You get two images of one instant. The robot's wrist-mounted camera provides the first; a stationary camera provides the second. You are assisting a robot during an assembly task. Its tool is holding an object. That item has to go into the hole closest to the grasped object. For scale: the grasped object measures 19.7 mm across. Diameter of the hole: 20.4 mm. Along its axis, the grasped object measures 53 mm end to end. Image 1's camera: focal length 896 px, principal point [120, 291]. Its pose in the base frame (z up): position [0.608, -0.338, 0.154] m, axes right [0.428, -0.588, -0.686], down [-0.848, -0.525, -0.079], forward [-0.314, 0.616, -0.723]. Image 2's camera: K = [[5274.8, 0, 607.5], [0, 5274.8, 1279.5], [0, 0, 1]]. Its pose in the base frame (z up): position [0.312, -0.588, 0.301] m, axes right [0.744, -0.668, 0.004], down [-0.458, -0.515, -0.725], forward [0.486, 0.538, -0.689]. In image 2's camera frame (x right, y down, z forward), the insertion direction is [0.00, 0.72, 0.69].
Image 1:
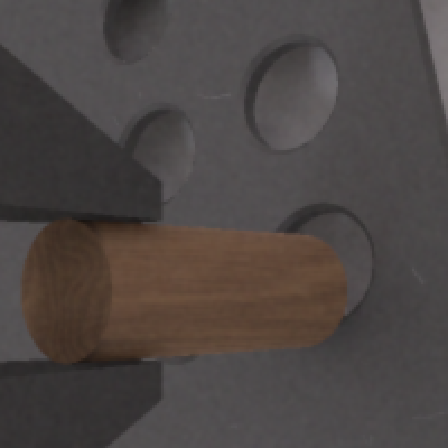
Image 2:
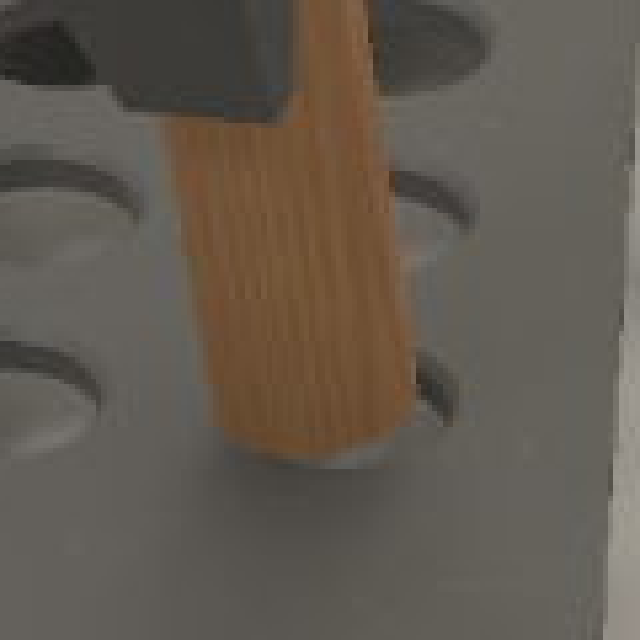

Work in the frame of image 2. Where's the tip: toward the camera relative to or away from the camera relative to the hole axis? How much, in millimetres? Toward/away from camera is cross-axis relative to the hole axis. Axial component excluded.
Toward, 4.1 mm

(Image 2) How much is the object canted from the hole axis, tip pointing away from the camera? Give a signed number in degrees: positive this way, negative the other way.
3

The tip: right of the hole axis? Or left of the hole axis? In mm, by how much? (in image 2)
Left, 2.6 mm

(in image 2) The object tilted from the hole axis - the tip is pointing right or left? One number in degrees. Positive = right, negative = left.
6

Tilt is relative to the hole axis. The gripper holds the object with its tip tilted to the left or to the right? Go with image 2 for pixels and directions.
The tip is tilted to the right.
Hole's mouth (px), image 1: [316, 266]
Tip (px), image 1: [299, 291]
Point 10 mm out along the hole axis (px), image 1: [285, 260]
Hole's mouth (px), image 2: [341, 400]
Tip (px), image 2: [313, 393]
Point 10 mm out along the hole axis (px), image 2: [338, 311]
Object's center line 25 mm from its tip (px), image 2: [278, 171]
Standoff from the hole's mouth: 3.7 mm
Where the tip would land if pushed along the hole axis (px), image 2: [314, 425]
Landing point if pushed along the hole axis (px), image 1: [310, 292]
